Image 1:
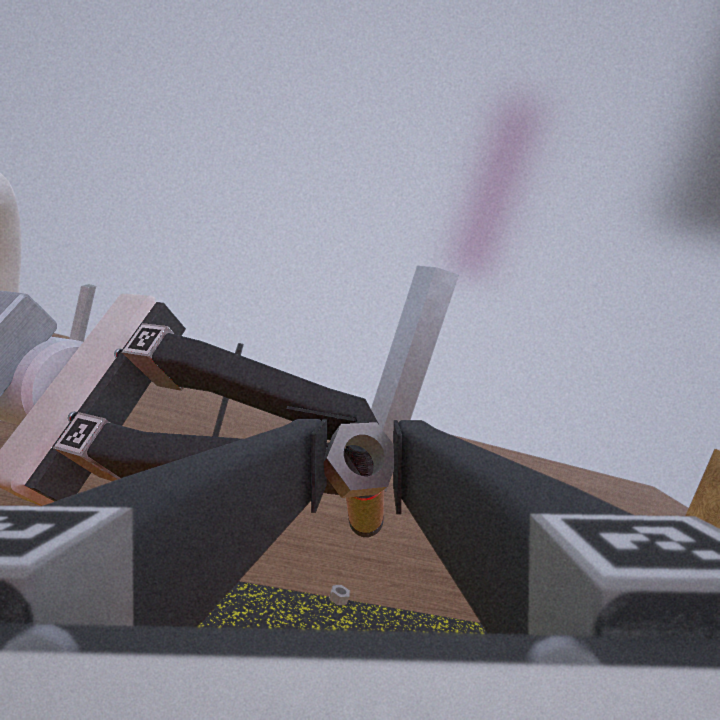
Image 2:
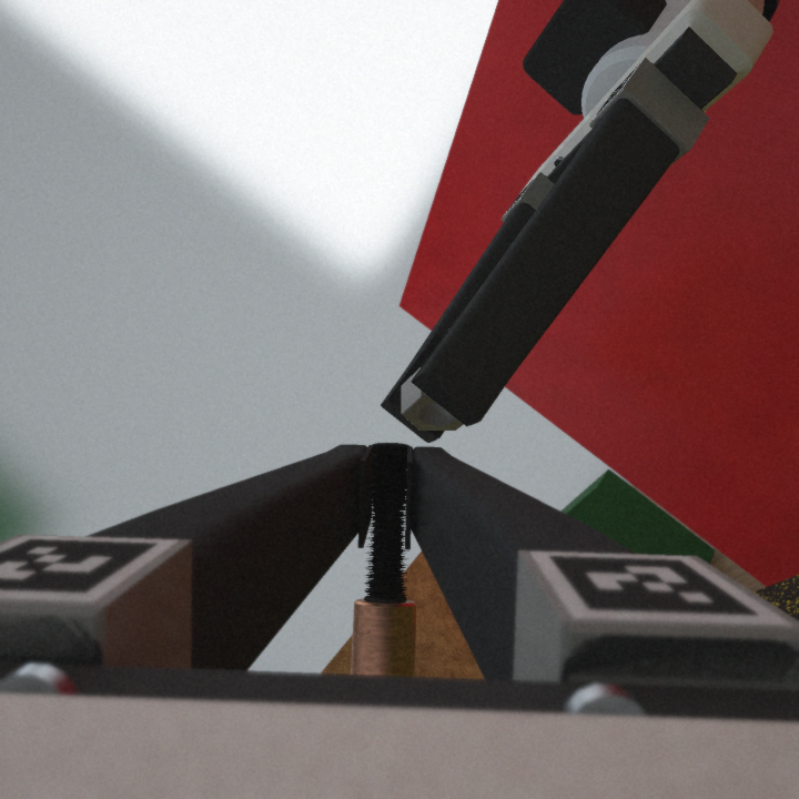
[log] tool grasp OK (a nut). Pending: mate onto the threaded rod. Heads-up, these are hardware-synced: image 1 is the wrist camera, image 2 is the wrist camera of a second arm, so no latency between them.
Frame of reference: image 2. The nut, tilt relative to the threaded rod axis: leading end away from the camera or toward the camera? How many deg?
toward, 19°
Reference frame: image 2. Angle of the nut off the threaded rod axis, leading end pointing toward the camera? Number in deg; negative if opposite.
19
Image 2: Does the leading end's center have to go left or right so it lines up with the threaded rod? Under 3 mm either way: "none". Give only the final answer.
left
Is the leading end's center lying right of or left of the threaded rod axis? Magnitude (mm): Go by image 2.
right, 13.6 mm
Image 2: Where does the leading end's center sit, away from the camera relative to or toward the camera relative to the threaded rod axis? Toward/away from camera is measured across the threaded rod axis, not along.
away
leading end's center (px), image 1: [354, 464]
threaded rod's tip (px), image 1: [362, 436]
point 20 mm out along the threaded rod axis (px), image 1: [360, 408]
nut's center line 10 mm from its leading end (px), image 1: [364, 455]
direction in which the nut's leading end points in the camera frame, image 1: [-0.29, 0.43, 0.85]
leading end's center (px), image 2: [439, 414]
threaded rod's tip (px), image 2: [390, 445]
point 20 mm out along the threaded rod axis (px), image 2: [393, 377]
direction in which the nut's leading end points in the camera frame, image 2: [-0.01, 0.85, -0.53]
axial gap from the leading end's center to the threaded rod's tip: 10.0 mm
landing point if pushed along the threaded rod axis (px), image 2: [438, 448]
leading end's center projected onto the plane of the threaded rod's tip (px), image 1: [355, 476]
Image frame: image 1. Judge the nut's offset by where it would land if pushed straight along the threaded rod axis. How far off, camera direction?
13.6 mm too close to the camera.
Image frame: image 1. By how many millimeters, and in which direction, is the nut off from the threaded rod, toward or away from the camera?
13.6 mm toward the camera
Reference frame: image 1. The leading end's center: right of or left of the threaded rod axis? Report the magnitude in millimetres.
left, 3.0 mm
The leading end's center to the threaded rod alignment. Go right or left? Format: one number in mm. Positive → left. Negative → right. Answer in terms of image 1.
-3.0
